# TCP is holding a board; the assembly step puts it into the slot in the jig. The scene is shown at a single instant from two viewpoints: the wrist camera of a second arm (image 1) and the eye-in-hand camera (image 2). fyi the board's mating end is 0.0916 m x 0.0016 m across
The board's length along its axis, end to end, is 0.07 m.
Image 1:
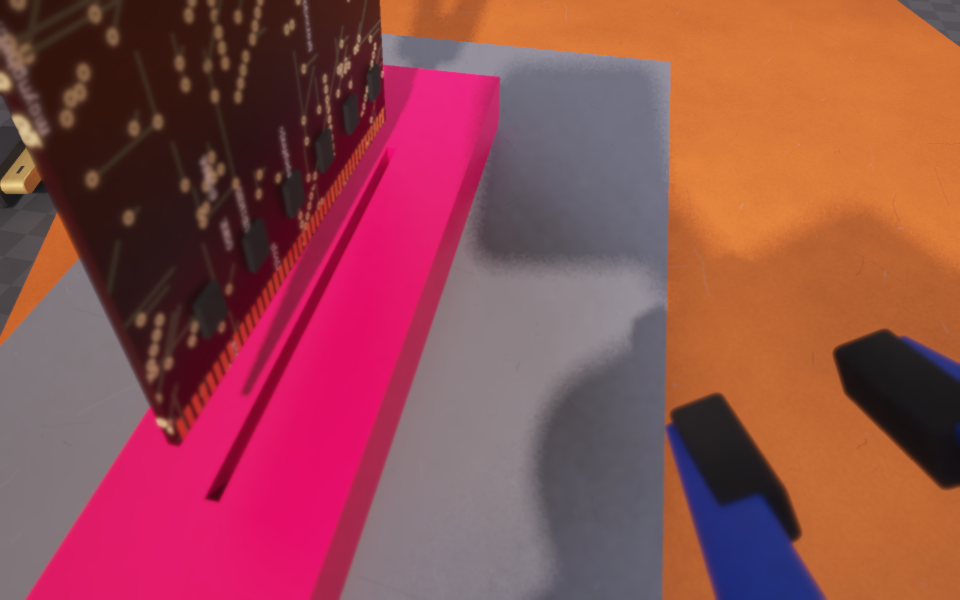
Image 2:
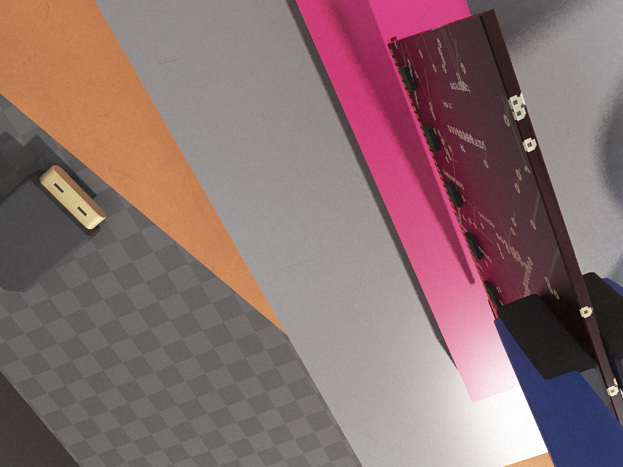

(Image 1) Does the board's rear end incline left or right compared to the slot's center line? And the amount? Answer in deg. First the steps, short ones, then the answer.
Leading end at [306, 239]
30 mm back along its center line: [281, 84]
If it were straight, that would be at [269, 89]
The difference has a component of 13.0 px right
At about 6.8 px/mm, that's 13.0 / 6.8 = 1.9 mm
Its rear end leans asin(1.9 / 30) = 4° that way, so its leading end points left
Answer: right, 4 degrees
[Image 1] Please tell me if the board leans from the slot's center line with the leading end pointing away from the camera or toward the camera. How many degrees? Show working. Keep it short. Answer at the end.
If it were straight, the board would be seen about 50° from end-on
It's seen about 52° from end-on
Its rear end leans 52 - 50 = 2° away from the camera, so its leading end points toward the camera
Answer: toward, 2 degrees
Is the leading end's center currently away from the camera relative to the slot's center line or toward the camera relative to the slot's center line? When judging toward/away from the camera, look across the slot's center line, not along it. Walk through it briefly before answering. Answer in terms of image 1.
Image 1: leading end at [306, 239], slot at [323, 281]
Image 2: leading end at [457, 213], slot at [453, 198]
Let g be the gap along the axis, d the offset away from image 1's camera, and s the offset to the right in image 1
s ≈ -1.2 mm
In image 1 it looks 8.3 mm out along the axis: 0.72 g + 0.7 d = 8.3
In image 2 it looks 3.7 mm out along the axis: 0.4 g - 0.89 d - 0.23 s = 3.7
Solving: g = 10.6 mm, d = 0.9 mm
Answer: away
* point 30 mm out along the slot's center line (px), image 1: [292, 151]
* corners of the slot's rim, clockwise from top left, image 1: [385, 150], [395, 151], [223, 493], [208, 489]
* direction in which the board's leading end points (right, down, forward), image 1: [-0.05, 0.72, 0.69]
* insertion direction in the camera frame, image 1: [0.00, 0.68, 0.73]
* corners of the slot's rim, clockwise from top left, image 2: [388, 46], [398, 41], [504, 322], [497, 325]
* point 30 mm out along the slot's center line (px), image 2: [486, 241]
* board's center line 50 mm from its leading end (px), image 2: [539, 294]
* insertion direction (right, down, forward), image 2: [0.01, -0.38, 0.92]
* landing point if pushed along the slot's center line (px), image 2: [447, 200]
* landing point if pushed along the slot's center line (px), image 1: [316, 279]
